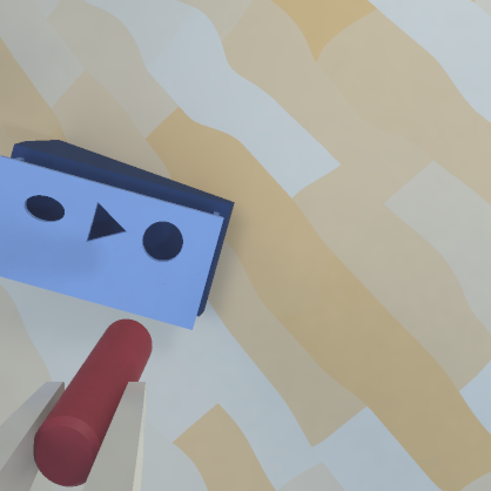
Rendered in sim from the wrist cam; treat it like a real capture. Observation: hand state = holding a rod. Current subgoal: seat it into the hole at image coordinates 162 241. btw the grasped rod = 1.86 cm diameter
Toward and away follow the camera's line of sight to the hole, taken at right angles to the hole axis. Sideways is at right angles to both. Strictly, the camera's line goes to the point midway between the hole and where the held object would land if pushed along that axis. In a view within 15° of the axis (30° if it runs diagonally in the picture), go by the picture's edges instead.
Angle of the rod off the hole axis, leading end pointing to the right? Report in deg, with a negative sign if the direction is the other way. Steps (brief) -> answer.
Leading end at (128, 341)
50 mm back along its center line: (72, 441)
If it were straight, that would be at (90, 439)
The difference has a component of 15.7 px to the left
At about 3.76 px/mm, that's 15.7 / 3.76 = 4.2 mm
Its rear end leans asin(4.2 / 50) = 5° that way, so its leading end points to the right
Answer: 5
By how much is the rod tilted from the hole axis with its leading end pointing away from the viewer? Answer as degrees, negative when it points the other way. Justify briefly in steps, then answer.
If it were straight, the rod would be seen about 29° from end-on
It's seen about 32° from end-on
Its rear end leans 32 - 29 = 3° away from the viewer, so its leading end points toward the viewer
Answer: -3
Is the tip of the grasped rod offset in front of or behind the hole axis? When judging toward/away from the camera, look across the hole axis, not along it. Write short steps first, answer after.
Leading end at (128, 341), hole at (162, 241)
Gap along the axis ≈ 78.7 mm
Pushed straight in, it lands at (159, 264)
Its miss has a component of 22.1 px away from the viewer
Scale that way ≈ 1.91 px/mm
Offset = 22.1 / 1.91 = 11.6 mm
Answer: Behind
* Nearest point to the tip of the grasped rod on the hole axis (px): (133, 309)
